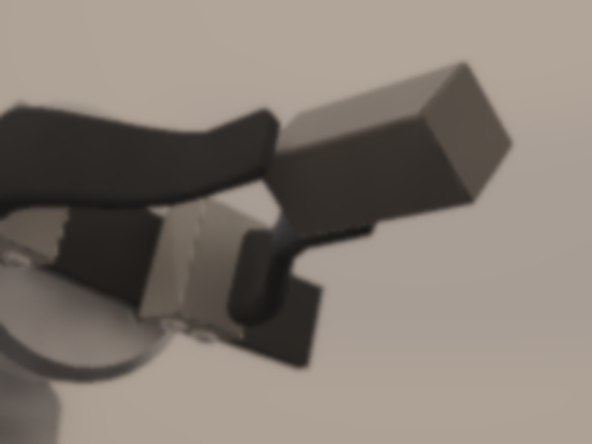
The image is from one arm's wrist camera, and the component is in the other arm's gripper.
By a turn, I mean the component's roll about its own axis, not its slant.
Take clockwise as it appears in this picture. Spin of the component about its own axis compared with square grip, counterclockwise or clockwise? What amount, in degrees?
31° clockwise
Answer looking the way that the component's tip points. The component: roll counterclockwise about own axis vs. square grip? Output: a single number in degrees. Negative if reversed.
31
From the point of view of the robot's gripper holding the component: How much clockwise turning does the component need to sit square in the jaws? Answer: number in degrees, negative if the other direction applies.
31
